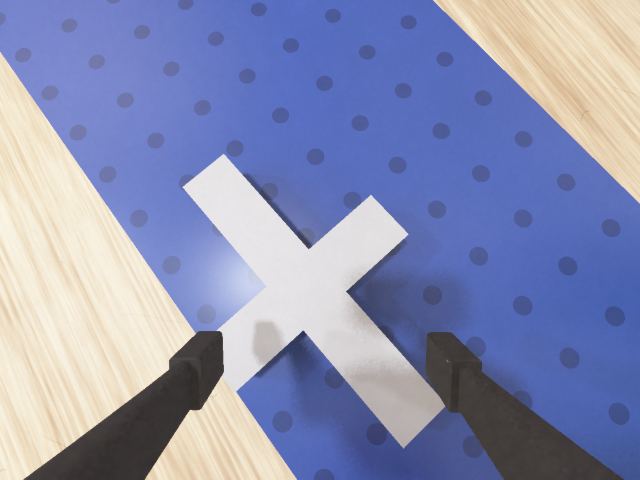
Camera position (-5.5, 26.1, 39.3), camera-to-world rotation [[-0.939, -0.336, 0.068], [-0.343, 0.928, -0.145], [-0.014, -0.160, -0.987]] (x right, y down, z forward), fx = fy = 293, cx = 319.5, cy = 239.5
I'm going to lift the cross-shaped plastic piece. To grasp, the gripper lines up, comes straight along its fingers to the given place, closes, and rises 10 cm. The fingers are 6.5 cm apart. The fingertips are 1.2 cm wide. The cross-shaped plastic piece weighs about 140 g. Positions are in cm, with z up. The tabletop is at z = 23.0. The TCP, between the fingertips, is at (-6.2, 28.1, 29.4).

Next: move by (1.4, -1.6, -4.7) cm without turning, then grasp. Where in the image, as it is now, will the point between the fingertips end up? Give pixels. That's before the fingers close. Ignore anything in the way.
(308, 290)

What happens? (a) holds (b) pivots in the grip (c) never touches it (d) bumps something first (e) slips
a
